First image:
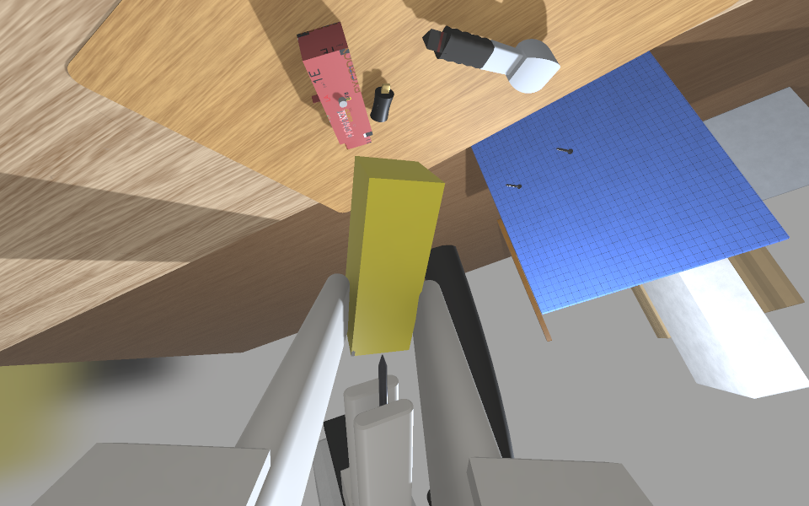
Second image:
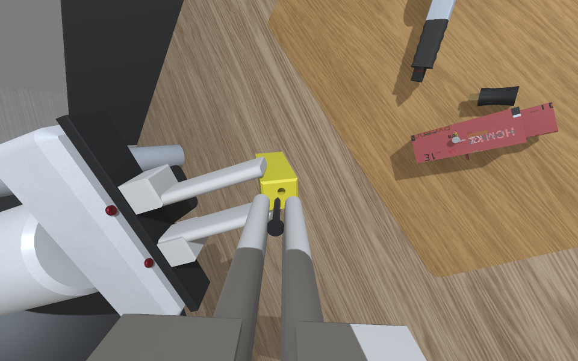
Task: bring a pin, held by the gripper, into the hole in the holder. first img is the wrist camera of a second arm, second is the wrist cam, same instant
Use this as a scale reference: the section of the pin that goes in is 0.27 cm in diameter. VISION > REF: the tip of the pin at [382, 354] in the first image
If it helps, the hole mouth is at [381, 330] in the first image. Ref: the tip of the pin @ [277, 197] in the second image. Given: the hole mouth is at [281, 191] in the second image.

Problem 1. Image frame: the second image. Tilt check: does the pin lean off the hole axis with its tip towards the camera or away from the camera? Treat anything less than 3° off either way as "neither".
away
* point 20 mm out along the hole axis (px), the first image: [373, 377]
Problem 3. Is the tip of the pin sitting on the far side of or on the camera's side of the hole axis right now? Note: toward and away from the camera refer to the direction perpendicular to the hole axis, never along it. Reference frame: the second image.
camera's side
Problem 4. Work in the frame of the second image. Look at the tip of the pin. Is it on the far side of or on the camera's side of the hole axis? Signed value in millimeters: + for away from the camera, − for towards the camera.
-1.2
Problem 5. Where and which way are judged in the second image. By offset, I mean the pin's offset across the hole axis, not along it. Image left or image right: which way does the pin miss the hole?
Image left
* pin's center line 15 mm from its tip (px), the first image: [383, 393]
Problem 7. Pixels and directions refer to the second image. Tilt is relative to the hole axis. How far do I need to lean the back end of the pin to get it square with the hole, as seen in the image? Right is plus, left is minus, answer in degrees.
7°
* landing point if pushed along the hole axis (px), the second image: [275, 191]
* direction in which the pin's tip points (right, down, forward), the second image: [-0.02, -0.29, 0.96]
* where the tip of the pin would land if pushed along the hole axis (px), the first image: [385, 337]
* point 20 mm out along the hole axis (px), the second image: [289, 212]
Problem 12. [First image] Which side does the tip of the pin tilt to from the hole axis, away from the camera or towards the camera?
away
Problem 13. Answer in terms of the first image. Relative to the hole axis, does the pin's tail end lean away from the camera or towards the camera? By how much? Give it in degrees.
towards, 6°
